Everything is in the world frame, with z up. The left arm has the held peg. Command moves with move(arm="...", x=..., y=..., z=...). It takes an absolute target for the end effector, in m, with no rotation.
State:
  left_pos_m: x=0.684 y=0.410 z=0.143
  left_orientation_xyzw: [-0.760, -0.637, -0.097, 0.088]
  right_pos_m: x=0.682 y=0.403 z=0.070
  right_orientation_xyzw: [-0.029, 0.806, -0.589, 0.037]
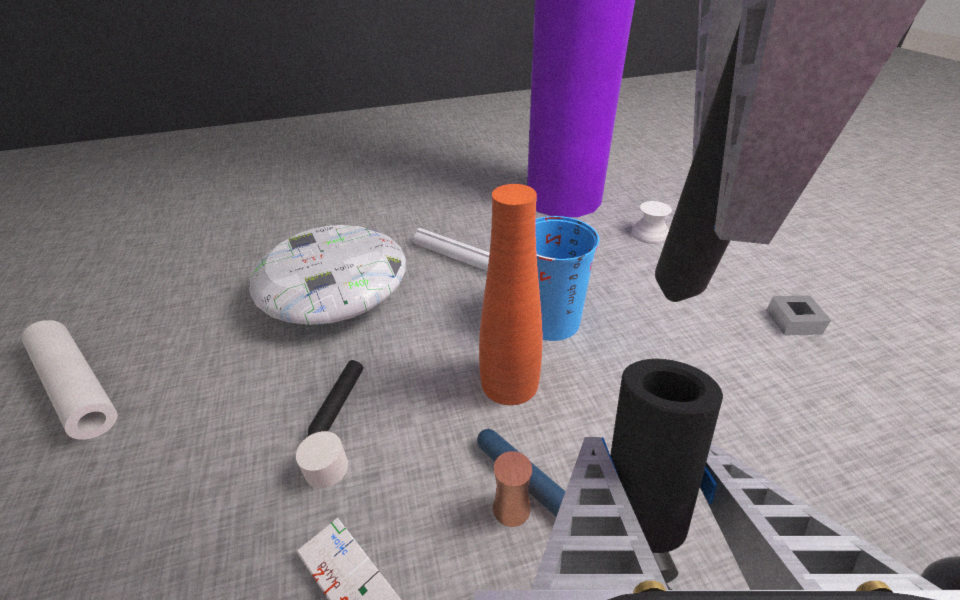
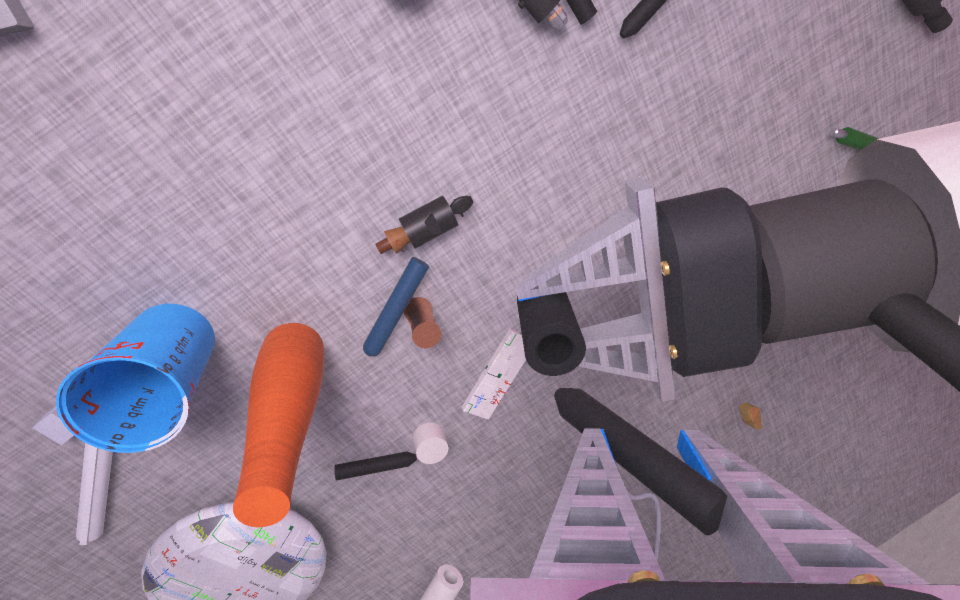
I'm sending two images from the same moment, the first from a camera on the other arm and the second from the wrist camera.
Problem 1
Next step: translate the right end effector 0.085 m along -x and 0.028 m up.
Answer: move(arm="right", x=0.597, y=0.403, z=0.098)
